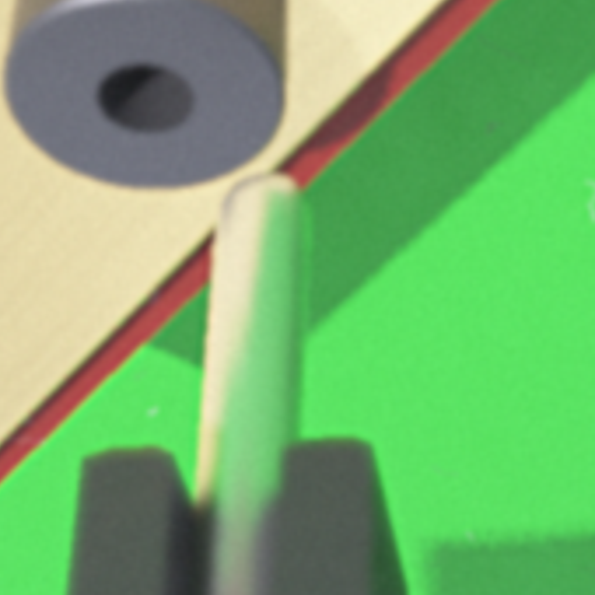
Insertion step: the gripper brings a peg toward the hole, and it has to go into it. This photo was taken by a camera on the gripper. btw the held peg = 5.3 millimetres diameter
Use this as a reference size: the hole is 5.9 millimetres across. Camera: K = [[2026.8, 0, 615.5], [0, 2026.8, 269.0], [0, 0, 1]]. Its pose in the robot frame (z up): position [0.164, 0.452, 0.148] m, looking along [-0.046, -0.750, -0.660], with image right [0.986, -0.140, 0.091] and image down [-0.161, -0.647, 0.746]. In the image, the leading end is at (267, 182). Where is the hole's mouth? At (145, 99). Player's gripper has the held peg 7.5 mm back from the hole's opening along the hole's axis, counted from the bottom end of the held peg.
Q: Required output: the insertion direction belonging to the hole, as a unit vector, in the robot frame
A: [0.00, 0.00, -1.00]
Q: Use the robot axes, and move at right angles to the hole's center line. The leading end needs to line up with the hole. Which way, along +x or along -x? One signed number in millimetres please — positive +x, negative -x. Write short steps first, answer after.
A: Move right ≈ -7.4 mm, along [0.95, -0.33, 0.00]
Move to the far side ≈ 1.2 mm, along [-0.33, -0.95, 0.00]
x: -7.4 × 0.95 + 1.2 × -0.33 = -7.4 mm
So: -7.4
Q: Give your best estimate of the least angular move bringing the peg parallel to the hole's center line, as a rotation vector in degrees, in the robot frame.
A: [-7, 4, 0]
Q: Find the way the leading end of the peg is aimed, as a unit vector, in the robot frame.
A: [0.07, 0.13, -0.99]
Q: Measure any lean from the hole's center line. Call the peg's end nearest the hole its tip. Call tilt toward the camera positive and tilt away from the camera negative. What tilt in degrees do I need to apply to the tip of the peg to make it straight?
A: -8°
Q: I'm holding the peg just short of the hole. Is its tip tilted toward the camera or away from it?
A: Toward the camera.
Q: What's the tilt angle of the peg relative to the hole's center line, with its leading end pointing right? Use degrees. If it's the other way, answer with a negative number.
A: +1
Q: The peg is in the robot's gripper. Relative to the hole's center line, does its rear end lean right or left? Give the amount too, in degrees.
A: left, 1°
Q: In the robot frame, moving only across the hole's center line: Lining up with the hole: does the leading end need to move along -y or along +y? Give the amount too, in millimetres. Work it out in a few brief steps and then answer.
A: Move right ≈ -7.4 mm, along [0.95, -0.33, 0.00]
Move to the far side ≈ 1.2 mm, along [-0.33, -0.95, 0.00]
y: -7.4 × -0.33 + 1.2 × -0.95 = 1.3 mm
So: +y, 1.3 mm
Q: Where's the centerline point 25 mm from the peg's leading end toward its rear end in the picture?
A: (242, 575)
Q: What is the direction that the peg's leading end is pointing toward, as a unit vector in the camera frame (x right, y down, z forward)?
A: [-0.04, -0.83, 0.55]
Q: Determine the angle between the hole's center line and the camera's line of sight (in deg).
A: 44°
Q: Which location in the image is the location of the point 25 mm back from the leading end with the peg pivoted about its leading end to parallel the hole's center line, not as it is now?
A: (256, 540)
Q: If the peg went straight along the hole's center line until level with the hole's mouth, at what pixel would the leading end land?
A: (270, 94)
